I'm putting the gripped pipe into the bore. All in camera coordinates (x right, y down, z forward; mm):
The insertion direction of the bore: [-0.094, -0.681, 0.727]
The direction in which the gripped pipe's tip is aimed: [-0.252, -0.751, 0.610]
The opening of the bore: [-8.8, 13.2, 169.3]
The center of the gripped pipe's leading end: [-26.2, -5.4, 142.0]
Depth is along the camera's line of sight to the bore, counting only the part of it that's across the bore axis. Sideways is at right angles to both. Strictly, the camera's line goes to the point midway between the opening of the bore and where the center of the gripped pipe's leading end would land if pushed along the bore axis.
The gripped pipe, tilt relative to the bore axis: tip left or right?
left
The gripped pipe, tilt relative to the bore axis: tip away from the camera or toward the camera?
toward
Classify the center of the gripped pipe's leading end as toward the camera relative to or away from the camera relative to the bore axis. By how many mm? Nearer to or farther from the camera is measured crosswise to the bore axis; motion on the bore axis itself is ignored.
31.0 mm toward
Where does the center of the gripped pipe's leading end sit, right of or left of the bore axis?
left
